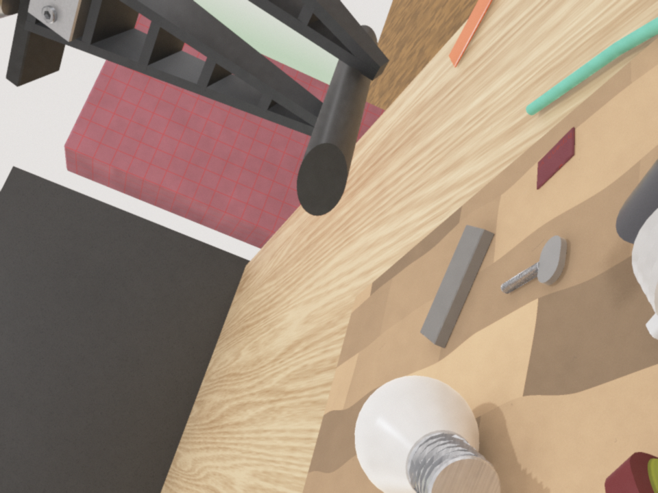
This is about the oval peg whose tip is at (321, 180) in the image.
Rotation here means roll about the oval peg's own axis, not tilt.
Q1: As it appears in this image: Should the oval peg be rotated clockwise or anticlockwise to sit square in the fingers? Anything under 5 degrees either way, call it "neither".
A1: Clockwise
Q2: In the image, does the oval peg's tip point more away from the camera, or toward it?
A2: Toward
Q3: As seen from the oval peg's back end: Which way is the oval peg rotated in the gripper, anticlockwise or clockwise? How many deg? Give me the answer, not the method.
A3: Clockwise, 13 degrees
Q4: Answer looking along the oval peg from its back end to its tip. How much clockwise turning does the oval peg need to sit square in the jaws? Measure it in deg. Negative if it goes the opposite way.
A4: -13
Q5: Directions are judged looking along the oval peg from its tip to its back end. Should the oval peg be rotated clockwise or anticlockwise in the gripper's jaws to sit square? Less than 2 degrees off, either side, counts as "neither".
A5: Clockwise
